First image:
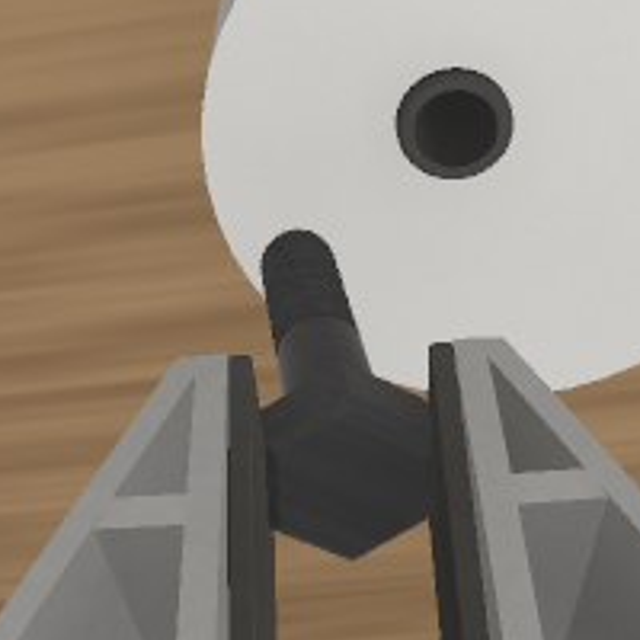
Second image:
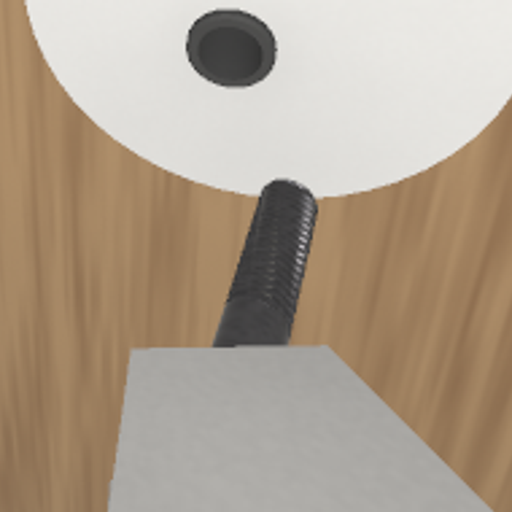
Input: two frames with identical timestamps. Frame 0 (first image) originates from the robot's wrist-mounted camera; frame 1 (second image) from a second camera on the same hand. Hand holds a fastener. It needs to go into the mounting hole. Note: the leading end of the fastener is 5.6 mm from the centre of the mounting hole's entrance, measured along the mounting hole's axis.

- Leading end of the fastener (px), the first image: [297, 263]
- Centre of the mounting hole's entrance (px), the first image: [456, 129]
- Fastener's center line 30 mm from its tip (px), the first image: [344, 452]
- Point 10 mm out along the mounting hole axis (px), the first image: [472, 185]
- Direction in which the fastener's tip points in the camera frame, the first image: [-0.11, -0.44, 0.89]
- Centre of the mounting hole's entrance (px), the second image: [230, 53]
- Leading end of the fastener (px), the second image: [289, 201]
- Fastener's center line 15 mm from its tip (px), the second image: [261, 305]
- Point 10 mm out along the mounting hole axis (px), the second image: [220, 113]
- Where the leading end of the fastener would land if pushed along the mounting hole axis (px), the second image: [290, 164]
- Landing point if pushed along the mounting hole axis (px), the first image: [296, 228]
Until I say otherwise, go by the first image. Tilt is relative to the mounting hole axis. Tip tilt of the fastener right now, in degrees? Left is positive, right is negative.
+6.2°
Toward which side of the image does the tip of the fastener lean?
Left
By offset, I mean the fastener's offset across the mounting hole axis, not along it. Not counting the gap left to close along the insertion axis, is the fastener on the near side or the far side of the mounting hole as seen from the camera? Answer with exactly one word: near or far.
far
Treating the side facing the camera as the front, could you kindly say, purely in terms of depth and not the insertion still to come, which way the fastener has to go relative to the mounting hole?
Toward the front
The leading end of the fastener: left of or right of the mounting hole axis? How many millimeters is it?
Left, 14 mm
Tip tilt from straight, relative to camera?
8.5° away from the camera.
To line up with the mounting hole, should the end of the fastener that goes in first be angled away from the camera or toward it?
toward
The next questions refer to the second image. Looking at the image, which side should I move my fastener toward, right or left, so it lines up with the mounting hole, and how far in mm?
Left, 7 mm
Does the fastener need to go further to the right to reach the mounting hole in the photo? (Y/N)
N
